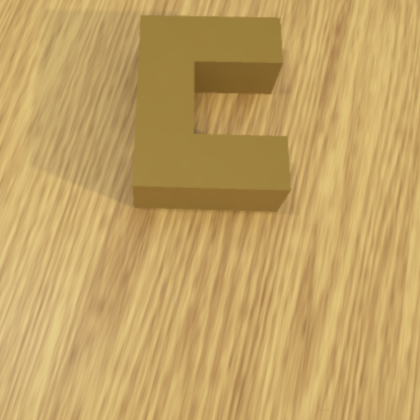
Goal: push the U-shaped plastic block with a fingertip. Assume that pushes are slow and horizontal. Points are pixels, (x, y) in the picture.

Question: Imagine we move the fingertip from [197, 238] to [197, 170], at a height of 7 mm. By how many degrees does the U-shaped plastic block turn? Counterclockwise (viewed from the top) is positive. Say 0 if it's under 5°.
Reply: 0
